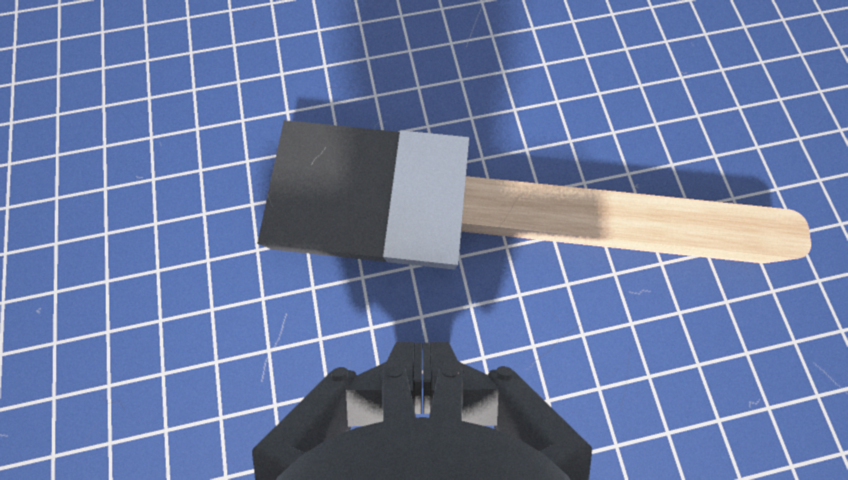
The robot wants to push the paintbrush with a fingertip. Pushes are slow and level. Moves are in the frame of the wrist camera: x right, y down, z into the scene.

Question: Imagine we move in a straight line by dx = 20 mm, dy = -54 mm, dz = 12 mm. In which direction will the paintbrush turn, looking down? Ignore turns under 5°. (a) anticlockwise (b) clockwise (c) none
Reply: c
